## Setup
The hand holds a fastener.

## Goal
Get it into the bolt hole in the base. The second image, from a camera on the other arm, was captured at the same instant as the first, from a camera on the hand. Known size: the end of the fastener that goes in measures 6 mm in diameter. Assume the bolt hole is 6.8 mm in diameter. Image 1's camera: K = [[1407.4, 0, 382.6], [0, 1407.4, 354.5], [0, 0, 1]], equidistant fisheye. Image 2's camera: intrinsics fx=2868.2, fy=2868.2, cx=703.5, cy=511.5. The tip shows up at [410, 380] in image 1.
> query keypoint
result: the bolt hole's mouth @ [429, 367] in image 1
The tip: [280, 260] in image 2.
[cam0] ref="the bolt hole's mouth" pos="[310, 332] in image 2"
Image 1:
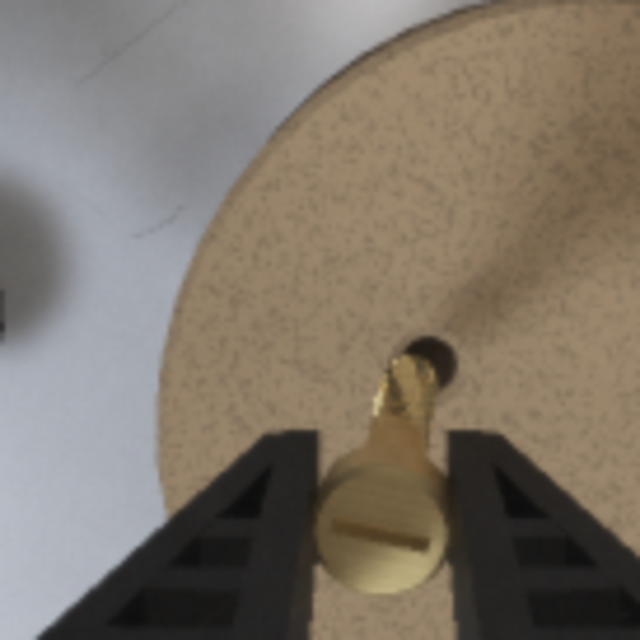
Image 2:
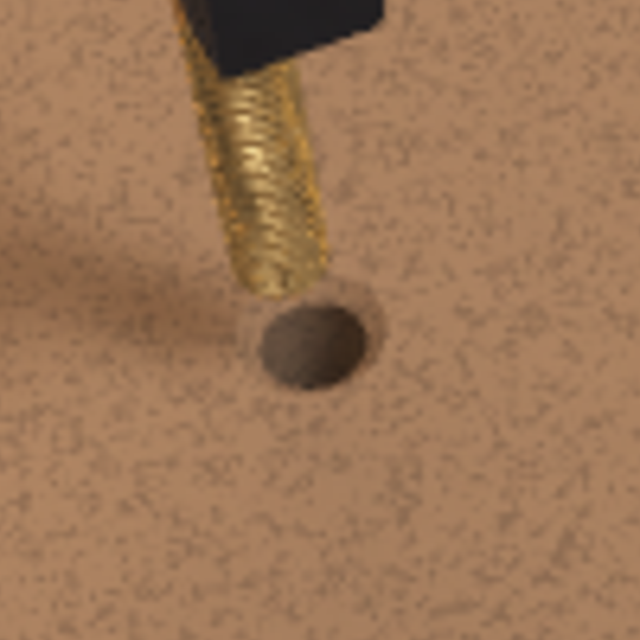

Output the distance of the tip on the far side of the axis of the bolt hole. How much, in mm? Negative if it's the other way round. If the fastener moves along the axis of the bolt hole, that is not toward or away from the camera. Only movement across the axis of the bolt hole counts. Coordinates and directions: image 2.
-2.7
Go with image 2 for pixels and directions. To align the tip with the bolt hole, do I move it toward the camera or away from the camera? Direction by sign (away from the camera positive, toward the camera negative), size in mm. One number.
2.7
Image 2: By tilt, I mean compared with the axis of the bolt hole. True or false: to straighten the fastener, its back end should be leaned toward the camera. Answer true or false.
false
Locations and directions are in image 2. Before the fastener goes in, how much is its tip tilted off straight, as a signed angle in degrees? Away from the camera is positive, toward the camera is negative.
+4°
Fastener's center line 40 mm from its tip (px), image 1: [385, 510]
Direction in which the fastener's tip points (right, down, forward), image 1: [0.07, -0.25, 0.97]
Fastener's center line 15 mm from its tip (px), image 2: [249, 102]
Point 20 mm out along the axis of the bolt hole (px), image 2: [264, 120]
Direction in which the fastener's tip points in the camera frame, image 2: [-0.01, 0.50, 0.87]
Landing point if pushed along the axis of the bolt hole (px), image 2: [304, 368]
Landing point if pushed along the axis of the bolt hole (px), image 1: [408, 355]
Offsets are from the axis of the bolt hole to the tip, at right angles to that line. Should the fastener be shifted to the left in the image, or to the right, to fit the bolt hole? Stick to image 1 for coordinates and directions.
It should be shifted to the right.
